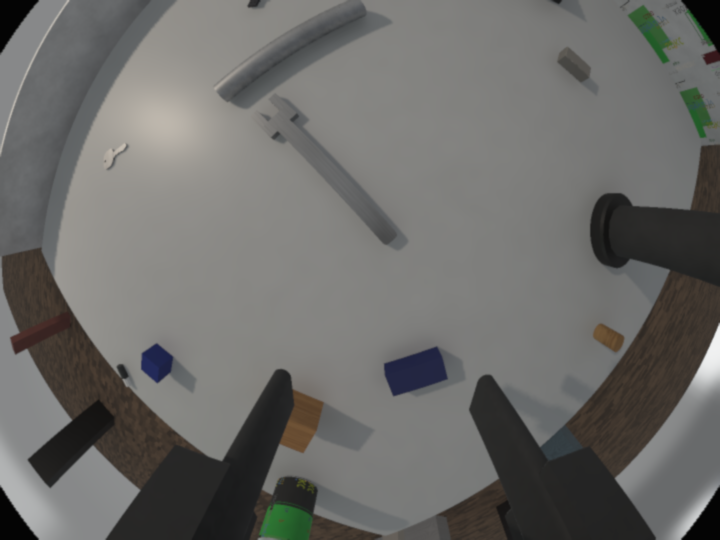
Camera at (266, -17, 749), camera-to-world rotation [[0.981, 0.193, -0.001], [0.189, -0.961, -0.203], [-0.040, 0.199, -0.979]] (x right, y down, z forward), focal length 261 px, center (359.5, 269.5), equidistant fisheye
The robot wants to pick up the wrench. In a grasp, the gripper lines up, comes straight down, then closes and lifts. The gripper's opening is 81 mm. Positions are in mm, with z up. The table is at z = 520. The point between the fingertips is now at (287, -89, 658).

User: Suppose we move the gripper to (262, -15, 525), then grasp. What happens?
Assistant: It's held firmly, and lifts cleanly.

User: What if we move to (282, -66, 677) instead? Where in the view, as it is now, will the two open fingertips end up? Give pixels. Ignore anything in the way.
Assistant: (270, 368) and (500, 374)

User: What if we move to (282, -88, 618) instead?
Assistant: (304, 344) and (443, 350)

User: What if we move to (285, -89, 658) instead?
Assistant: (289, 388) and (467, 393)

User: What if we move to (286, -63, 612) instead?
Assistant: (318, 303) and (459, 308)

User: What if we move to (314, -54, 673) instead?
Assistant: (368, 354) and (564, 347)

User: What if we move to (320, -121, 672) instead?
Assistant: (352, 467) and (509, 455)

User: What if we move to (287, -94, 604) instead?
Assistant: (315, 344) and (442, 349)

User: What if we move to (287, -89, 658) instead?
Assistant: (293, 388) and (472, 392)
